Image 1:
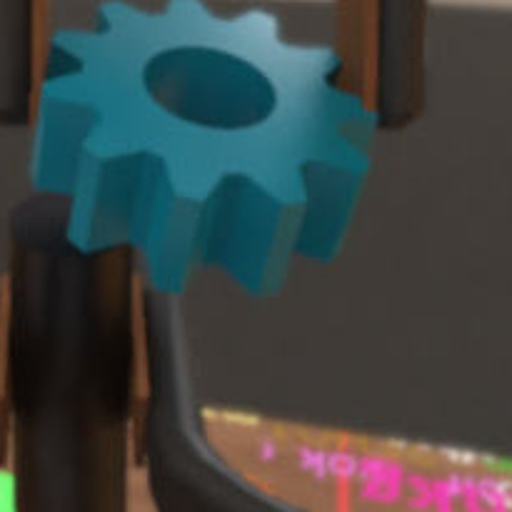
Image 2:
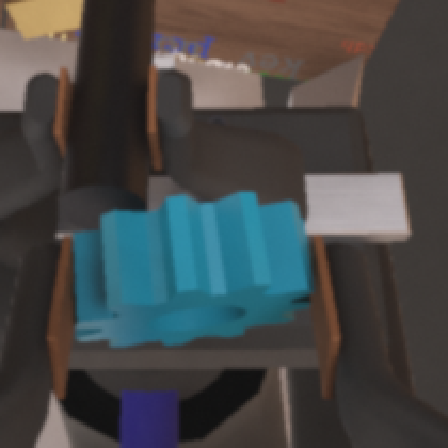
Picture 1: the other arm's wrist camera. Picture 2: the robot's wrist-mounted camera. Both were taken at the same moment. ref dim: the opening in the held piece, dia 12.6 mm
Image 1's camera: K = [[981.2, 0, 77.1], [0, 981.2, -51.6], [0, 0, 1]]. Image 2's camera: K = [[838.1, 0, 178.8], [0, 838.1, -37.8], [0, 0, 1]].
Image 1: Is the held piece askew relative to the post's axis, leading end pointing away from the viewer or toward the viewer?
Away

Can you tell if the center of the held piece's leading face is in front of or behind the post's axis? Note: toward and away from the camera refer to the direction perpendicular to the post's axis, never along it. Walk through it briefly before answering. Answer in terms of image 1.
Image 1: leading end at (189, 172), post at (71, 221)
Image 2: leading end at (186, 233), post at (103, 209)
Let g be the gap along the axis, d the offset away from image 1's camera, and s the offset to the right in image 1
s ≈ 11.4 mm
In image 1 it looks 4.7 mm out along the axis: 0.84 g + 0.53 d - 0.04 s = 4.7
In image 2 it looks 2.5 mm out along the axis: 0.87 g - 0.49 d - 0.03 s = 2.5
Solving: g = 4.6 mm, d = 2.4 mm
Answer: Behind

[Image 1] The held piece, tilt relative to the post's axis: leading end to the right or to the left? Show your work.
Leading end at (189, 172)
10 mm back along its center line: (208, 90)
If it were straight, that would be at (193, 78)
The difference has a component of 14.1 px to the right
At about 10.66 px/mm, that's 14.1 / 10.66 = 1.3 mm
Its tail end leans asin(1.3 / 10) = 7° that way, so its leading end points to the left
Answer: Left

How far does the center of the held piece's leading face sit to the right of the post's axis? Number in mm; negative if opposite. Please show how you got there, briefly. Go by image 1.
Leading end at (189, 172), post at (71, 221)
Gap along the axis ≈ 4.6 mm
Pushed straight on, it lands at (187, 213)
Its miss has a component of 115.8 px to the right
Scale that way ≈ 10.13 px/mm
Offset = 115.8 / 10.13 = 11.4 mm
Answer: 11.4
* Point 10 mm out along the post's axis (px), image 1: (71, 129)
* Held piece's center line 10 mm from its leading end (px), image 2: (196, 313)
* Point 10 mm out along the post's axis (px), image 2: (97, 279)
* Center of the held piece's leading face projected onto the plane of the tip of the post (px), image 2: (186, 202)

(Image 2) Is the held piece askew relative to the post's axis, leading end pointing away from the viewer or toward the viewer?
Toward

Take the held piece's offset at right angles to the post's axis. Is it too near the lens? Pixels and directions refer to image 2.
Yes

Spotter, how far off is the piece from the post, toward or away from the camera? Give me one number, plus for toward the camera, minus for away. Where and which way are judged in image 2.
+2.4 mm
